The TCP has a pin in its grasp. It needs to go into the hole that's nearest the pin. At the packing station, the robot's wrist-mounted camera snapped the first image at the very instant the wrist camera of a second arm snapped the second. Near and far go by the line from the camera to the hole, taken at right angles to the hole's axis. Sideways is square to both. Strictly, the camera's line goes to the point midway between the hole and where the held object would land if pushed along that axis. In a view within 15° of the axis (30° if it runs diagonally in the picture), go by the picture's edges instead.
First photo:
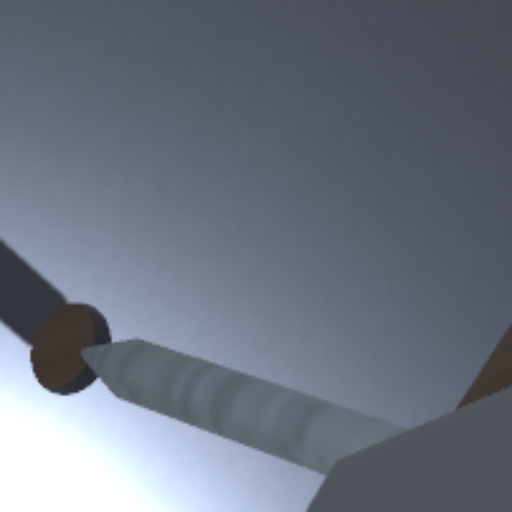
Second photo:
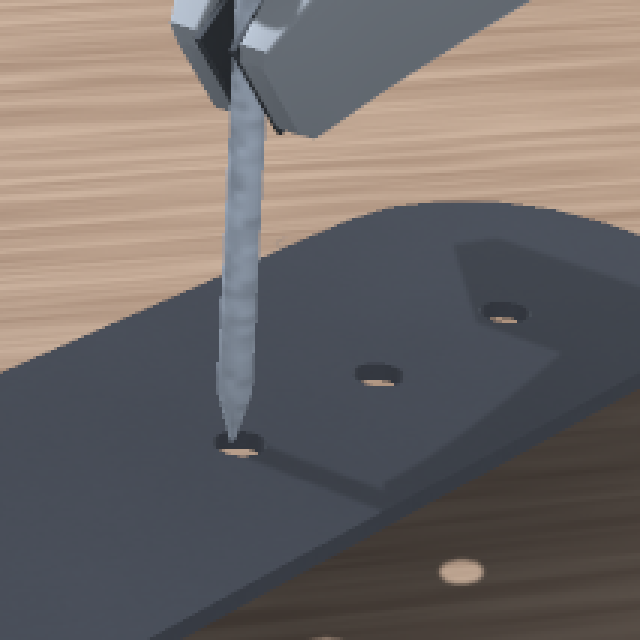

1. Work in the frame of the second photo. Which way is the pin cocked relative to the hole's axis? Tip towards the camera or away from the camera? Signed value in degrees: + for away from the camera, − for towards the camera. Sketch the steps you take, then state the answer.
If it were straight, the pin would be seen about 64° from end-on
It's seen about 64° from end-on
Its tail end leans 64 - 64 = 0°
Final answer: 0

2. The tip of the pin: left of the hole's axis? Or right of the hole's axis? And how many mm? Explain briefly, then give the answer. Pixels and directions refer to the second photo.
Tip at [232, 439], hole at [240, 442]
Gap along the axis ≈ 0.2 mm
Pushed straight in, it lands at [232, 441]
Its miss has a component of 8.0 px left
Scale that way ≈ 12.19 px/mm
Offset = 8.0 / 12.19 = 0.7 mm
Final answer: 0.7 mm left

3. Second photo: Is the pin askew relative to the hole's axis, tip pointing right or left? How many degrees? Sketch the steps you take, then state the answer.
Tip at [232, 439]
20 mm back along its center line: [243, 213]
If it were straight, that would be at [243, 212]
The difference has a component of 0.2 px left
At about 12.37 px/mm, that's 0.2 / 12.37 = 0.0 mm
Its tail end leans asin(0.0 / 20) = 0° that way
Final answer: 0 degrees
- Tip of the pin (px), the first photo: [84, 352]
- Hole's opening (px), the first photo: [71, 348]
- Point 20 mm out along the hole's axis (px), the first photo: [316, 435]
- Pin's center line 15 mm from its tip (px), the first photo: [262, 415]
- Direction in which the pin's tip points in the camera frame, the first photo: [-0.67, -0.01, 0.74]
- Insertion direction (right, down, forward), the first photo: [-0.67, -0.01, 0.74]
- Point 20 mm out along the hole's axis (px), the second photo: [251, 216]
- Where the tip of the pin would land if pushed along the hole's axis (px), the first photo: [82, 352]

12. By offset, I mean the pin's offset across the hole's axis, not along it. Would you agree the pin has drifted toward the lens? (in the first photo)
No

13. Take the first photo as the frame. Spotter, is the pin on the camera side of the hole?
No
